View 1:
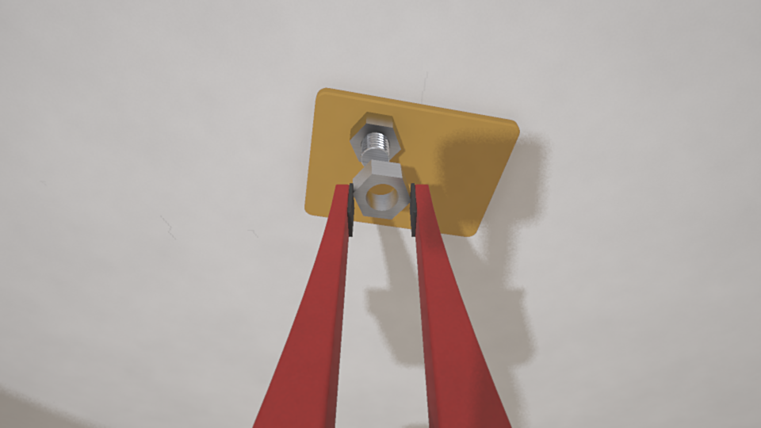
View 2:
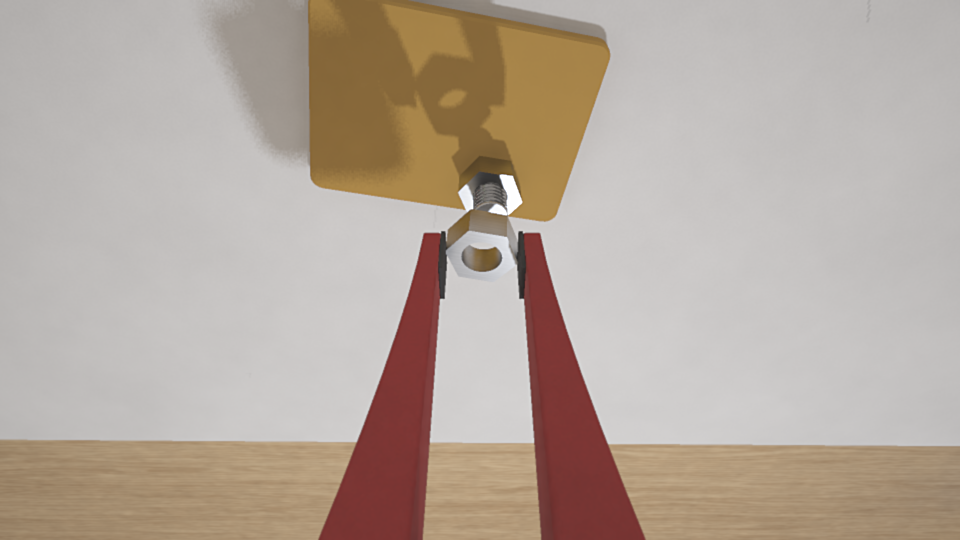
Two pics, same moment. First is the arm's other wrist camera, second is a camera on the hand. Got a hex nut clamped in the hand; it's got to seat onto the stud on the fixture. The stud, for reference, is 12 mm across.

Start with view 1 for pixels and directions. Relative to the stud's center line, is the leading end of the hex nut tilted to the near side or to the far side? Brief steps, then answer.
Leading end at [381, 182]
10 mm back along its center line: [382, 197]
If it were straight, that would be at [381, 198]
The difference has a component of 1.0 px to the near side
At about 2.11 px/mm, that's 1.0 / 2.11 = 0.5 mm
Its back end leans asin(0.5 / 10) = 3° that way, so its leading end points to the far side
So: far side
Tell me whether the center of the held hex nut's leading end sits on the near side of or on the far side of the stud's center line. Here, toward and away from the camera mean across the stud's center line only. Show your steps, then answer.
View 1: leading end at [381, 182], stud at [375, 159]
View 2: leading end at [483, 234], stud at [490, 217]
Let g be the gap along the axis, d the offset away from view 1's camera, and s the offset to the right in view 1
s ≈ 2.5 mm
In view 1 it looks 8.6 mm out along the axis: 0.56 g + 0.83 d - 0.01 s = 8.6
In view 2 it looks 5.4 mm out along the axis: 0.6 g - 0.8 d - 0.03 s = 5.4
Solving: g = 12.1 mm, d = 2.2 mm
So: far side
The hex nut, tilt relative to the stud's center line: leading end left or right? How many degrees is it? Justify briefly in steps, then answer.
Leading end at [381, 182]
10 mm back along its center line: [382, 197]
If it were straight, that would be at [381, 198]
The difference has a component of 1.1 px right
At about 2.69 px/mm, that's 1.1 / 2.69 = 0.4 mm
Its back end leans asin(0.4 / 10) = 2° that way, so its leading end points left
So: left, 2°
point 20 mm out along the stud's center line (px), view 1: [374, 189]
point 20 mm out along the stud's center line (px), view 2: [491, 257]
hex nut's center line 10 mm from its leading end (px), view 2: [481, 257]
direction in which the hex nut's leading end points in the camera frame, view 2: [0.04, -0.70, 0.71]
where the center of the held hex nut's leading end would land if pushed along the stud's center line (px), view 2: [483, 211]
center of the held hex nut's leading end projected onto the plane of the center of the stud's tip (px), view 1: [381, 164]
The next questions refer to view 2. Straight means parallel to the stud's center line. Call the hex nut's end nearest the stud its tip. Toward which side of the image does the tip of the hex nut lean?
Right
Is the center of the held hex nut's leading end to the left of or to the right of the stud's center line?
left
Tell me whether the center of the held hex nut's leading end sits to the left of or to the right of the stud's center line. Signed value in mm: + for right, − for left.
-2.4
